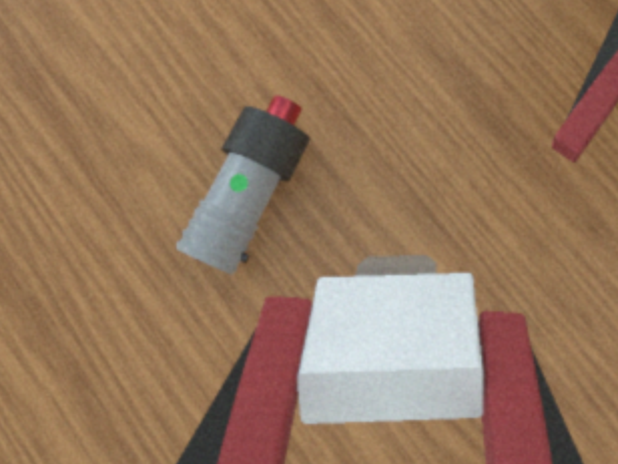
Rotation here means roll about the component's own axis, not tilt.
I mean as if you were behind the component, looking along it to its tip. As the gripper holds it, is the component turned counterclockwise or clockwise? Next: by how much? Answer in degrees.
counterclockwise, 7°
